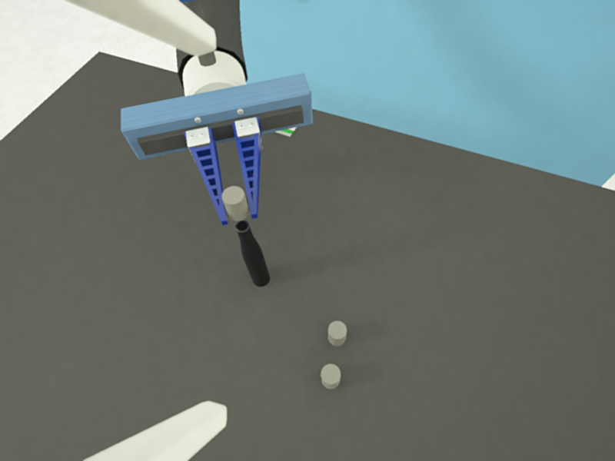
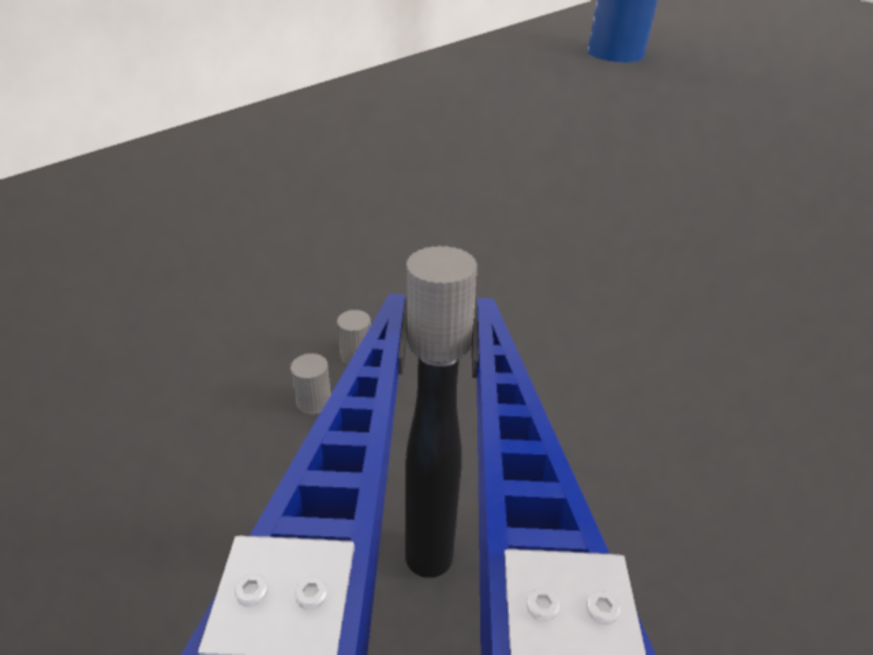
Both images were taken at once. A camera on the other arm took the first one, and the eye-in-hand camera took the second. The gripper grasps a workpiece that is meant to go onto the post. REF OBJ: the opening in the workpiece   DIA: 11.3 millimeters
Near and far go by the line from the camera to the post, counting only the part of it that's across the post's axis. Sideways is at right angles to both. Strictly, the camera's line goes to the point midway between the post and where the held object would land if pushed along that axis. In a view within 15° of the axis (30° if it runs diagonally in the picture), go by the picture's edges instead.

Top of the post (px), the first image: (242, 225)
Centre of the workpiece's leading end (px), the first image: (238, 212)
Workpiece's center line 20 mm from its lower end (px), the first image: (233, 196)
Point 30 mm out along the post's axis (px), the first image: (233, 202)
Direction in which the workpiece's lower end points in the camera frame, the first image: [0.02, 0.49, 0.87]
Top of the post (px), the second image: (438, 351)
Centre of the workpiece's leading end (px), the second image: (439, 341)
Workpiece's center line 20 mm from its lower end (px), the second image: (441, 269)
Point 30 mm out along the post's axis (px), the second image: (443, 250)
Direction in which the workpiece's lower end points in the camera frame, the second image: [-0.02, 0.80, 0.60]
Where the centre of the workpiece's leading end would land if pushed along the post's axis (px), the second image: (438, 369)
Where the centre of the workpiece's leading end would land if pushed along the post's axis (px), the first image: (240, 218)
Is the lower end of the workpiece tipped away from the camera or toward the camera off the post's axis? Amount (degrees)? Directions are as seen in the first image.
Away, 2 degrees
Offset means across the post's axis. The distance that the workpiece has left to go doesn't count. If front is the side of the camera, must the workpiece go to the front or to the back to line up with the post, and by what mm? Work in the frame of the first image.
To the front, 6.4 mm.
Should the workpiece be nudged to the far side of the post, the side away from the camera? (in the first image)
No
